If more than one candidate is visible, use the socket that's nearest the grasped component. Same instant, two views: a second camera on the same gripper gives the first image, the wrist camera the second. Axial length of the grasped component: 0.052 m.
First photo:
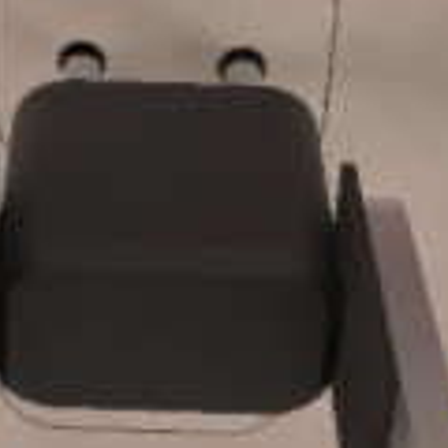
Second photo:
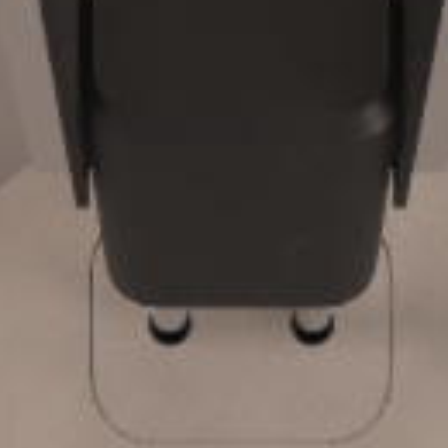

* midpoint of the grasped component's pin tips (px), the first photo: [162, 72]
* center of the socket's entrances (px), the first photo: [161, 65]
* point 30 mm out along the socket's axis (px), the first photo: [163, 202]
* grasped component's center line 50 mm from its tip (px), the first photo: [165, 327]
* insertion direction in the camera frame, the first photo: [0.02, -0.57, 0.82]
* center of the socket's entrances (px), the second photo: [241, 323]
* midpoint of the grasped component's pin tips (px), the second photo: [241, 317]
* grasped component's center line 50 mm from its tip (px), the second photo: [241, 50]
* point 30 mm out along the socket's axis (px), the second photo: [241, 184]
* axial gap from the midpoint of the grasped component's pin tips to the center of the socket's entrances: 2 mm
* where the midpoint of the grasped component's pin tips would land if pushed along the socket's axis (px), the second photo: [241, 323]
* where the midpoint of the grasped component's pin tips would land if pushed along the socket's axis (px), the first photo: [161, 65]
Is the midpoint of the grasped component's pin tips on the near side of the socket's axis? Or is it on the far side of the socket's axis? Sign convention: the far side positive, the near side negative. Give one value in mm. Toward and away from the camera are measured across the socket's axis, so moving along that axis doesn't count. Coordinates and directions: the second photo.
0
